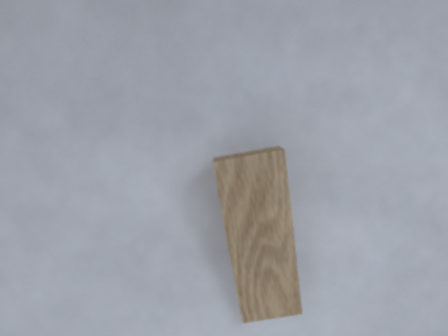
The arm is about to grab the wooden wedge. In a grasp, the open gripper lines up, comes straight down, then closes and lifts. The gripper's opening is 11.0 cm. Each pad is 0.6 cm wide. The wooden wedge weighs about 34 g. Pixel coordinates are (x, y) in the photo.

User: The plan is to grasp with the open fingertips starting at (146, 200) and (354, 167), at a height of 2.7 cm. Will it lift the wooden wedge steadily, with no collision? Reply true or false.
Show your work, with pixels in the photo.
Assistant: Way in: clear.
Between the pads: nothing. They close 0.3 cm short of it.
Answer: false
